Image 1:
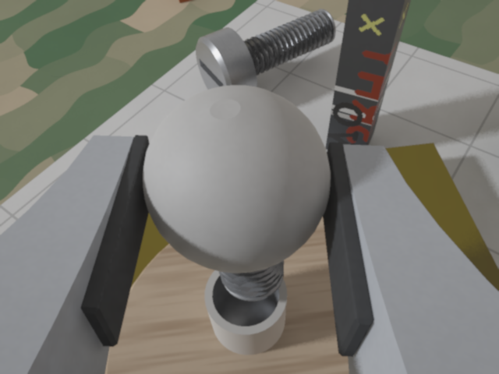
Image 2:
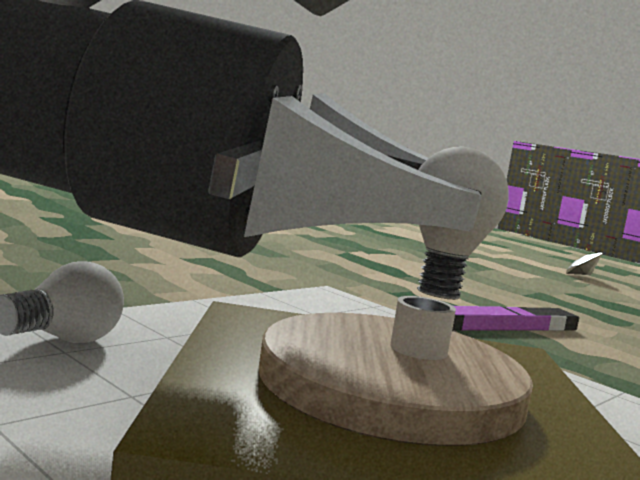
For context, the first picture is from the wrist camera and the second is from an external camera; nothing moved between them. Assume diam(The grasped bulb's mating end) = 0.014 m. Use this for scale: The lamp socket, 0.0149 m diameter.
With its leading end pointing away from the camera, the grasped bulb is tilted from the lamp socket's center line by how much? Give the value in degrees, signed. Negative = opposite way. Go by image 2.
-3
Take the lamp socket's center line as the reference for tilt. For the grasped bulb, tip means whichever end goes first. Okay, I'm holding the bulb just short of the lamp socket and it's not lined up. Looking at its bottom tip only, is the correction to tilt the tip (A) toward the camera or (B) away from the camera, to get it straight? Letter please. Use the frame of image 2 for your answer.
B
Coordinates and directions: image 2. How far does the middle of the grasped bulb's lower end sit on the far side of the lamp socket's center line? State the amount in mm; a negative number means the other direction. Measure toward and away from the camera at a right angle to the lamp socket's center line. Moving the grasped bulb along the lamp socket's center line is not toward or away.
-1.5
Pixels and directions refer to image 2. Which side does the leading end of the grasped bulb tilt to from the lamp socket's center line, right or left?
left
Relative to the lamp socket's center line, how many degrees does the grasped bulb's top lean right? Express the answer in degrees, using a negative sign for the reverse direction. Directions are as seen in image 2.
2
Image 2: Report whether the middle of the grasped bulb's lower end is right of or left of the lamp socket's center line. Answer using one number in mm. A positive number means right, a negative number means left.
3.0
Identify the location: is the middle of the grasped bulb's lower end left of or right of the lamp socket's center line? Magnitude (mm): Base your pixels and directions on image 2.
right, 3.0 mm
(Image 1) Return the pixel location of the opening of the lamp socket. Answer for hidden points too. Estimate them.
(245, 293)
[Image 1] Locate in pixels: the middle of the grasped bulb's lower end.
(252, 272)
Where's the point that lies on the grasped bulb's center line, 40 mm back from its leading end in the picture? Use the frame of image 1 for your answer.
(230, 140)
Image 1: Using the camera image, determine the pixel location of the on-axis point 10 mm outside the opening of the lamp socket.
(243, 273)
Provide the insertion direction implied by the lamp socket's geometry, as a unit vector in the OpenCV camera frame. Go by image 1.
[0.05, 0.59, 0.80]
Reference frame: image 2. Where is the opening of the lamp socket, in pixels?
(426, 304)
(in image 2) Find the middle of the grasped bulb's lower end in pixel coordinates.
(438, 294)
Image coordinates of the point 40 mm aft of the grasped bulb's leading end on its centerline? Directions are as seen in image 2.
(465, 166)
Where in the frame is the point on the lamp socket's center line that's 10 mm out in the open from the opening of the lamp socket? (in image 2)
(431, 273)
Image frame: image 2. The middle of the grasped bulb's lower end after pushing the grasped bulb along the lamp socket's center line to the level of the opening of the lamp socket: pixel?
(435, 306)
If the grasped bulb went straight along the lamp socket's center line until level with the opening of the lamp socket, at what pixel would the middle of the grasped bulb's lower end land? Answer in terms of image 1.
(253, 280)
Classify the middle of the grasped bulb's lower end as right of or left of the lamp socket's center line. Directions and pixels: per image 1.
right
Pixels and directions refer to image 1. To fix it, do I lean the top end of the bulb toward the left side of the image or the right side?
Right side
